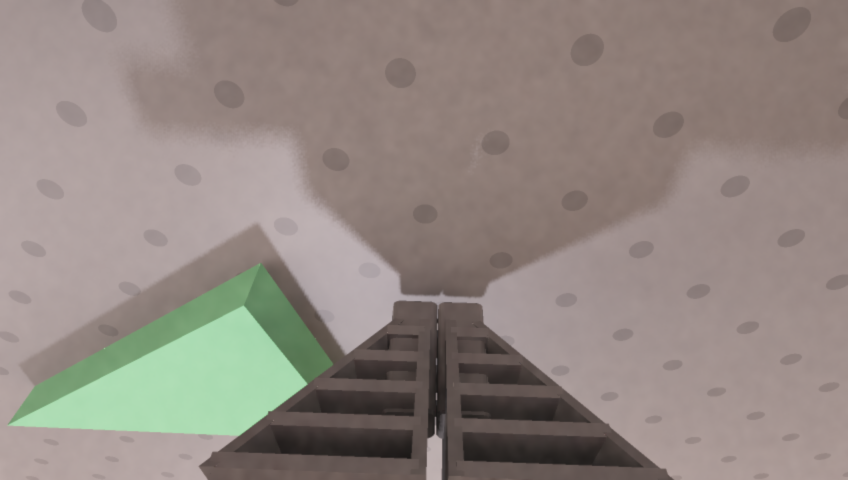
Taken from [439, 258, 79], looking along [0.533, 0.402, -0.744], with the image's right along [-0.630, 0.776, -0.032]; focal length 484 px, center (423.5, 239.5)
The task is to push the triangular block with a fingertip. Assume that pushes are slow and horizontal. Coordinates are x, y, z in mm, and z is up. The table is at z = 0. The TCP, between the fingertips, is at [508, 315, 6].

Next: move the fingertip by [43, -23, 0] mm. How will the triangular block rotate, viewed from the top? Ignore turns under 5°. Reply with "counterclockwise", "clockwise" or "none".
none

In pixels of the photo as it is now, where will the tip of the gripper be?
[264, 356]

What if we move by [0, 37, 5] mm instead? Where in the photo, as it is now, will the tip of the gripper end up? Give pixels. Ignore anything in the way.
[546, 391]

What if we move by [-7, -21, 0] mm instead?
[382, 256]

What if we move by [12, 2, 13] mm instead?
[411, 387]

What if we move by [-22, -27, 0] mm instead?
[403, 198]

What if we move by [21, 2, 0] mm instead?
[392, 357]
